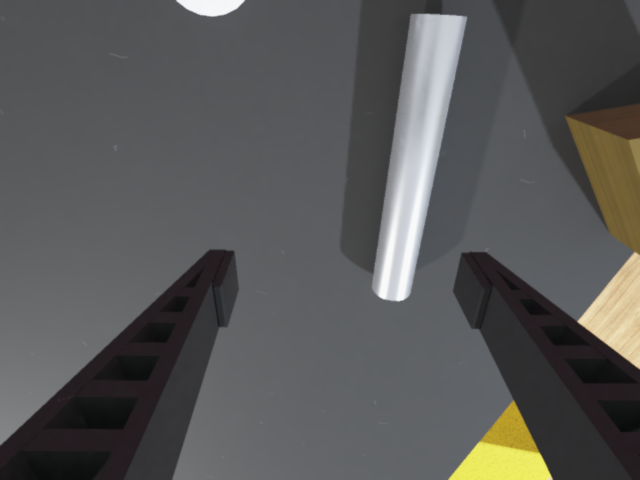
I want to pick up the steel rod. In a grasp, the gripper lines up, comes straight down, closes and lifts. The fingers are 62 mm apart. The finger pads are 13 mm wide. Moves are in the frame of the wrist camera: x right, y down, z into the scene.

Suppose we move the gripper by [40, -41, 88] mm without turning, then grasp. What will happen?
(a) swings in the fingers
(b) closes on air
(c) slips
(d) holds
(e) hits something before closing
d

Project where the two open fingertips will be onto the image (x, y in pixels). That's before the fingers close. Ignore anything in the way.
[352, 176] and [474, 177]

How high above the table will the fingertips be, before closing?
7 mm

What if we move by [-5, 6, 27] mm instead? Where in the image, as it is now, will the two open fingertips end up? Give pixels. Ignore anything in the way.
[240, 281] and [416, 283]

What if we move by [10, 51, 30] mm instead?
[282, 404] and [453, 405]

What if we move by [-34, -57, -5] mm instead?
[104, 57] and [335, 60]
